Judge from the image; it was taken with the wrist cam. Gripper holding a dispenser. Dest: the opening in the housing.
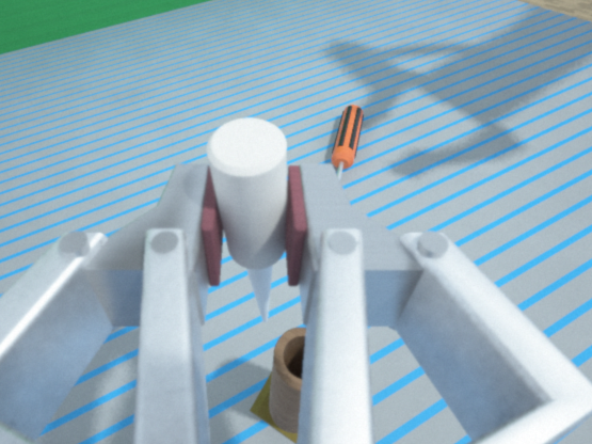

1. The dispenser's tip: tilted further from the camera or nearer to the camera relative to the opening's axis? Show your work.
If it were straight, the dispenser would be seen about 24° from end-on
It's seen about 20° from end-on
Its tail end leans 24 - 20 = 4° nearer to the camera, so its tip points further from the camera
=> further

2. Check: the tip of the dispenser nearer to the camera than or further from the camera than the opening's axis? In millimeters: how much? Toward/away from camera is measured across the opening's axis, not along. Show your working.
Tip at (265, 319), opening at (303, 356)
Gap along the axis ≈ 7.8 mm
Pushed straight in, it lands at (264, 329)
Its miss has a component of 19.3 px further from the camera
Scale that way ≈ 2.99 px/mm
Offset = 19.3 / 2.99 = 6.5 mm
=> 6.5 mm further

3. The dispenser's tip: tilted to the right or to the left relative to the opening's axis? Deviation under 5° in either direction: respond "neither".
neither
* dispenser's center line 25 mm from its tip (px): (261, 288)
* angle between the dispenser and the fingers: 84°
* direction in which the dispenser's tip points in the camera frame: [0.06, 0.67, 0.74]
